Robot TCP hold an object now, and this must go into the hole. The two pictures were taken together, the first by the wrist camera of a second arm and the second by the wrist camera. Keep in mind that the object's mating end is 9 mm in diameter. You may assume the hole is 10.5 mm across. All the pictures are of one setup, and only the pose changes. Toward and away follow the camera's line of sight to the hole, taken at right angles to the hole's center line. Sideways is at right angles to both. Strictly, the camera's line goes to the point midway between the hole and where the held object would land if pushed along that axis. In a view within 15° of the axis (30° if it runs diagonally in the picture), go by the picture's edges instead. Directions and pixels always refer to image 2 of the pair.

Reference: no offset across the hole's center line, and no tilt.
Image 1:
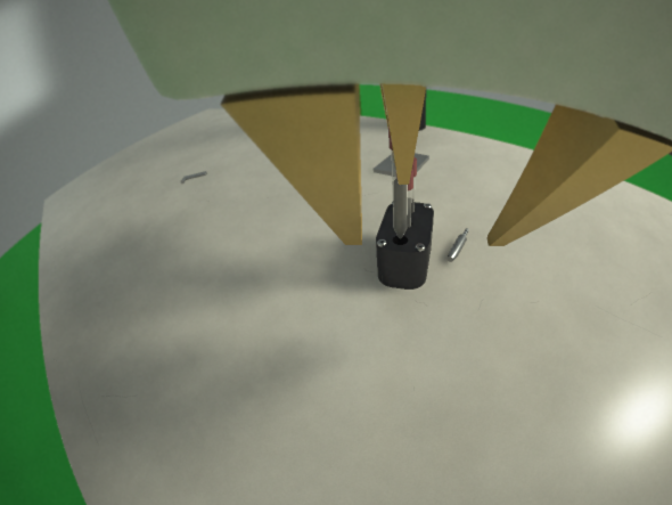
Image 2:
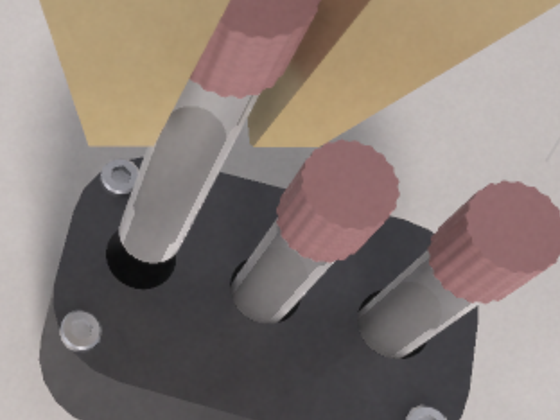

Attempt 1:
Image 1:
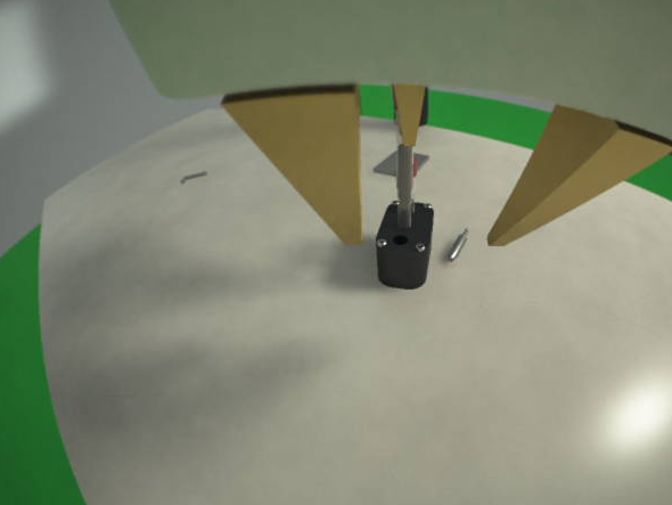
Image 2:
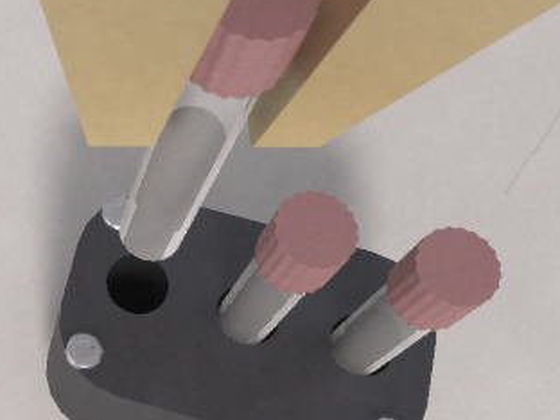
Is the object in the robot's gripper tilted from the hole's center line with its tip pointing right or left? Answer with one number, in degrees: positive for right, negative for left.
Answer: 0
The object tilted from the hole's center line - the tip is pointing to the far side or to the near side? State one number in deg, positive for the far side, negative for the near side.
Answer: 0

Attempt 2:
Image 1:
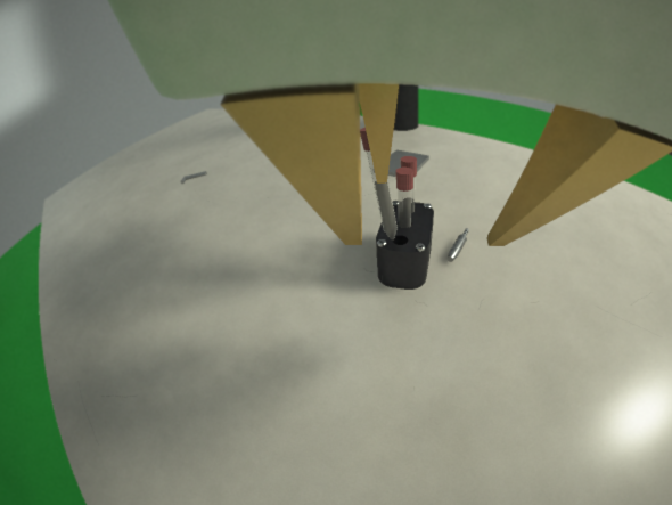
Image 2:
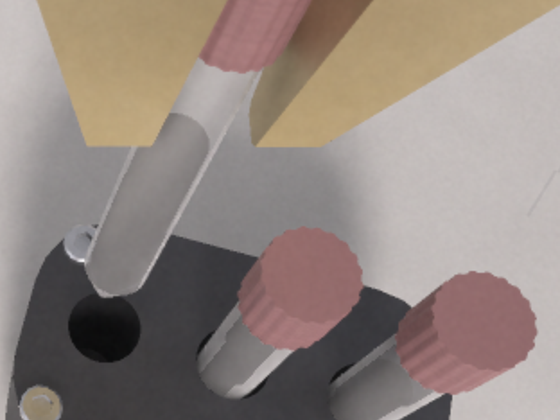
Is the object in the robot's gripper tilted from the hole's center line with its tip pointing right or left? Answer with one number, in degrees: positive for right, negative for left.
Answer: -2
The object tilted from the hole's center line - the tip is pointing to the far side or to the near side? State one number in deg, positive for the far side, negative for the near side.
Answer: -10

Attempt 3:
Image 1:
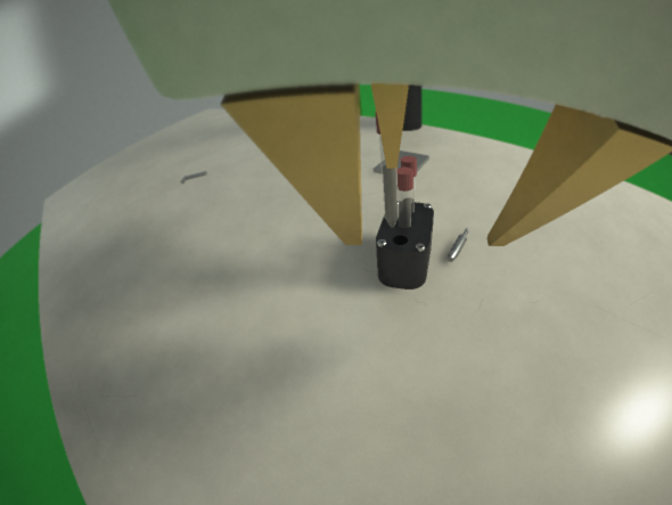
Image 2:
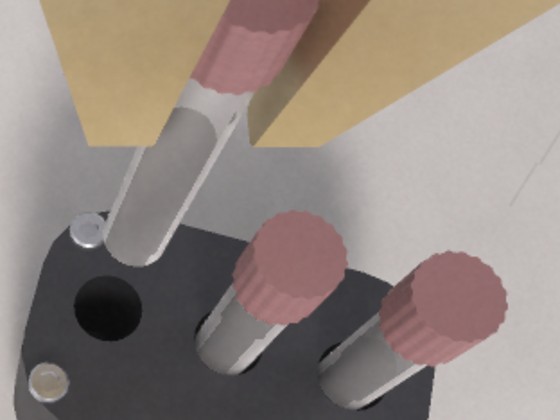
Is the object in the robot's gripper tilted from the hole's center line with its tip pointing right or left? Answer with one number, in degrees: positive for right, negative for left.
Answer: -2
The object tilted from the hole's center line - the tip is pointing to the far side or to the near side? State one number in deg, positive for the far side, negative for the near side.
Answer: -2

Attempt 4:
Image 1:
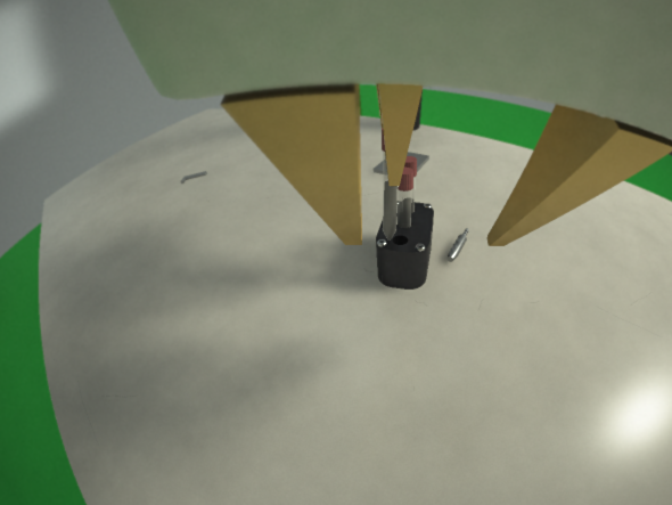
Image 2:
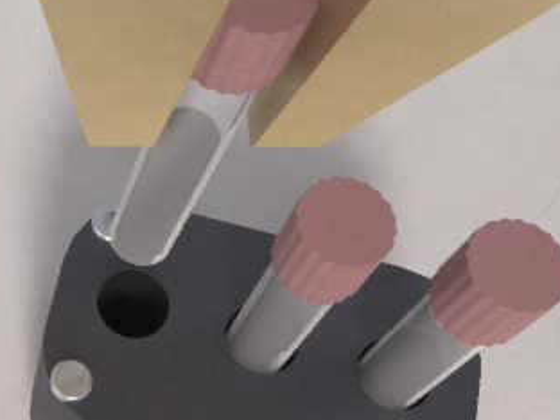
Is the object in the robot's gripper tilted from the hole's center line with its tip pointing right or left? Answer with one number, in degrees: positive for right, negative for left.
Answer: -2
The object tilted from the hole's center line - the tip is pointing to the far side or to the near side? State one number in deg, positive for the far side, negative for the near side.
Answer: +2

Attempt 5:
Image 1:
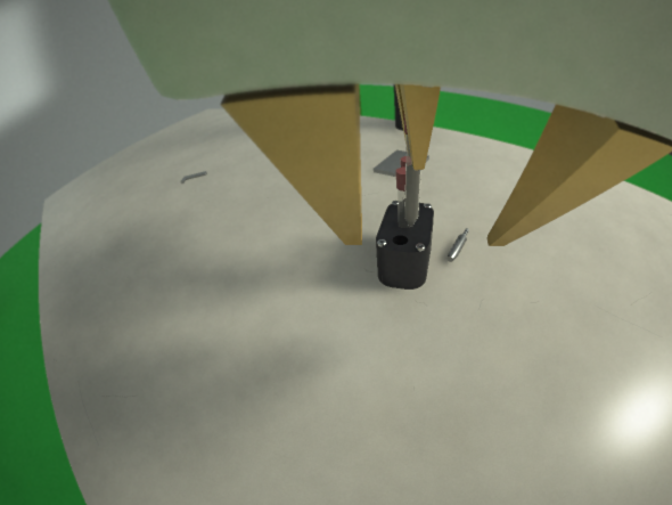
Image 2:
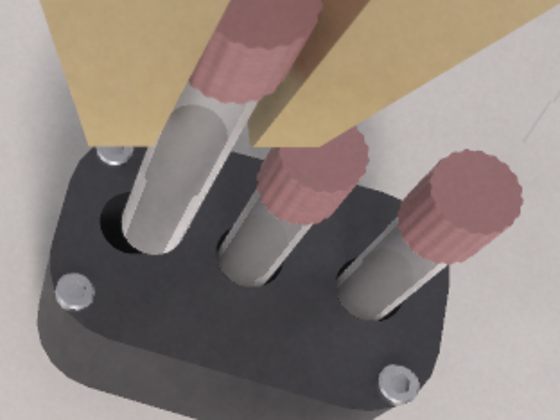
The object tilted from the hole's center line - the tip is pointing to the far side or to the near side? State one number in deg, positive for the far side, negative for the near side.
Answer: +2
